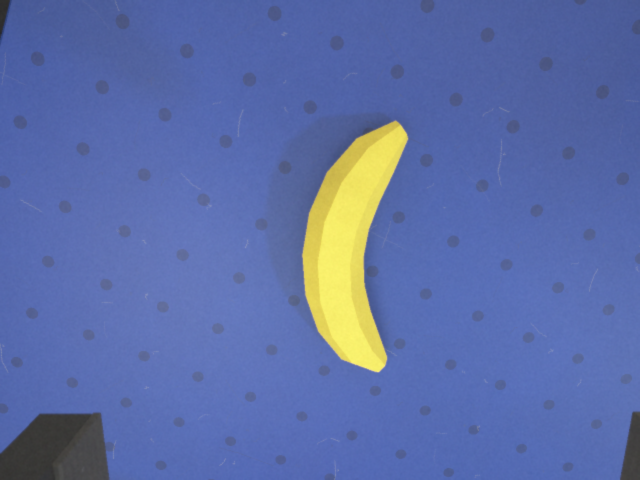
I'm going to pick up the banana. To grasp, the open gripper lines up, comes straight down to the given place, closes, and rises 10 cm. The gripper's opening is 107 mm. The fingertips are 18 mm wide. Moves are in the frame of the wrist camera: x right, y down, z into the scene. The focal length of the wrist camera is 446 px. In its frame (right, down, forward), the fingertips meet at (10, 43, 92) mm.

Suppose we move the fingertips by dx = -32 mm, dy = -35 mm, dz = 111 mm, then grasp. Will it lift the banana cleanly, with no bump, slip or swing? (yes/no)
yes

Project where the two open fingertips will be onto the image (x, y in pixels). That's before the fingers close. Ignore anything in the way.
(153, 259) and (388, 259)

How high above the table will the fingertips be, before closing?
7 mm

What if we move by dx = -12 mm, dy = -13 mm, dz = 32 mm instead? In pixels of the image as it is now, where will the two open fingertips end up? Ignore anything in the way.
(119, 349) and (504, 349)

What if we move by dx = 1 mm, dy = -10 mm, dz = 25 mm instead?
(154, 366) and (561, 365)

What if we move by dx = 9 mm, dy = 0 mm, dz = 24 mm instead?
(185, 406) and (595, 406)
